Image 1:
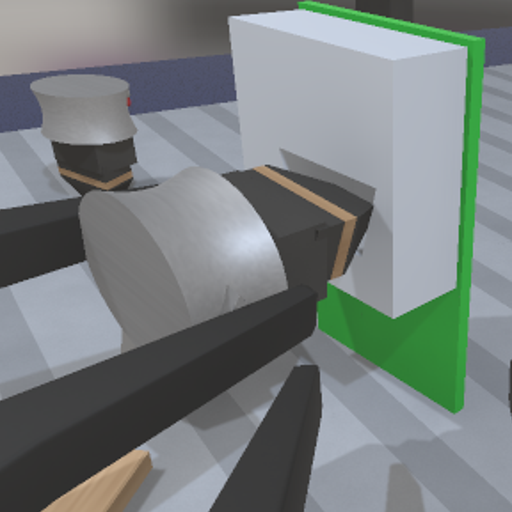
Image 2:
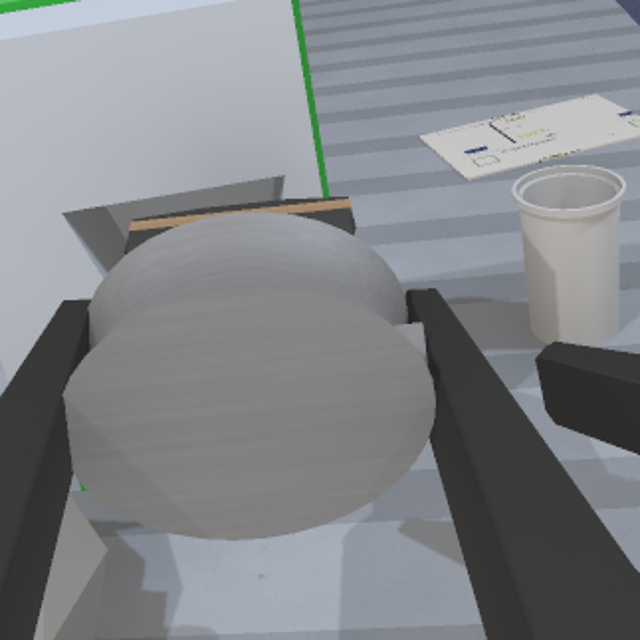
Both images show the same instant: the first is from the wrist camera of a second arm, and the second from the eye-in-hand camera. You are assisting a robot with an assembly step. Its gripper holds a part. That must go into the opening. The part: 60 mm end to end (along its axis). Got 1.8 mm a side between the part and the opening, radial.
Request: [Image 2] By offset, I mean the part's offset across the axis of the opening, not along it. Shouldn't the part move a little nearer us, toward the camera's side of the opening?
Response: No
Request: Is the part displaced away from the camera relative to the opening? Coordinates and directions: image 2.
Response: No
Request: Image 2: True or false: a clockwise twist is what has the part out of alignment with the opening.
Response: True
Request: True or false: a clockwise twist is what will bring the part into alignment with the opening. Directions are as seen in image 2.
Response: False
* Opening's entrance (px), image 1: (326, 204)
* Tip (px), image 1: (354, 207)
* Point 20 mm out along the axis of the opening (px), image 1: (264, 224)
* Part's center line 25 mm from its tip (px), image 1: (274, 234)
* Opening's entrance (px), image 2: (185, 247)
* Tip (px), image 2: (246, 222)
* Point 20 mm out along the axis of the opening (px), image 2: (179, 300)
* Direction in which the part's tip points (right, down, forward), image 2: [-0.07, -0.39, 0.92]
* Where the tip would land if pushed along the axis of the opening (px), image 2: (246, 222)
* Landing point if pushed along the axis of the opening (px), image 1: (354, 207)
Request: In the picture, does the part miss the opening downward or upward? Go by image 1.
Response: It misses downward in the picture.
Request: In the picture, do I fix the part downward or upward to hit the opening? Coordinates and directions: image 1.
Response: Fix it upward in the picture.
